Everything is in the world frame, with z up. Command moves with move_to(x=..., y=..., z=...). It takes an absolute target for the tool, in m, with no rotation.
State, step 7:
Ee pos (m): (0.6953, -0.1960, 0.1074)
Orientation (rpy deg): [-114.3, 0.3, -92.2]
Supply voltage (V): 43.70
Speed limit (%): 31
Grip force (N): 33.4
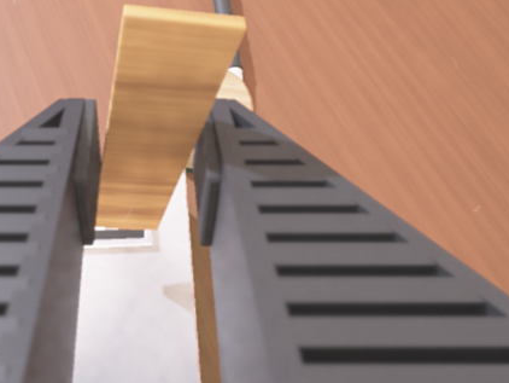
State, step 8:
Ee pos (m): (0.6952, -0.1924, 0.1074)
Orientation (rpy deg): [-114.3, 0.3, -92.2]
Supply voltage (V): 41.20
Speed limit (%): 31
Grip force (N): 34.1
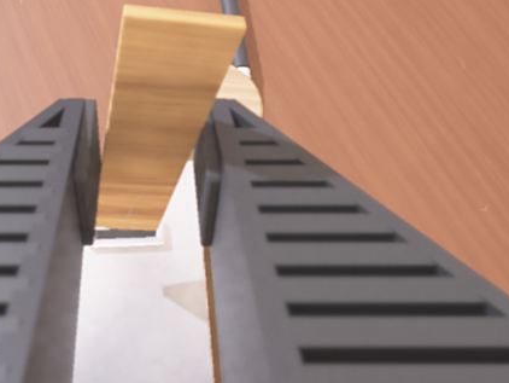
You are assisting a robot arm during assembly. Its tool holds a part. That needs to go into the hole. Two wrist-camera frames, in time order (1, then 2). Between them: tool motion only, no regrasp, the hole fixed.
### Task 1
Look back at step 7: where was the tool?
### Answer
(0.6953, -0.1960, 0.1074)
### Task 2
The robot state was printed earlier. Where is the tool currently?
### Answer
(0.6952, -0.1924, 0.1074)
